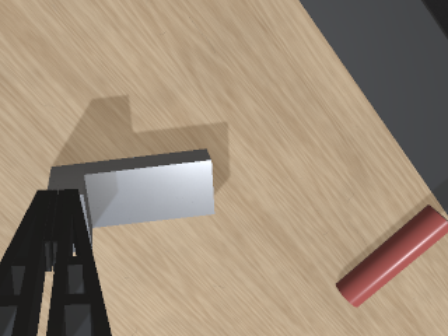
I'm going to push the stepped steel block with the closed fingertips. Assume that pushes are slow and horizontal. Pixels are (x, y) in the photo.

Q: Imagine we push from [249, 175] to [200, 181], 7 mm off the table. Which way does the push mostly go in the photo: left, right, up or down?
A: left

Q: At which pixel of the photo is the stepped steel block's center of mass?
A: [118, 195]

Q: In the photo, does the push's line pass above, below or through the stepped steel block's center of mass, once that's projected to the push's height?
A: Through it

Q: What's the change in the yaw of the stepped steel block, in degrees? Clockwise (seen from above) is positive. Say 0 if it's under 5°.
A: 0
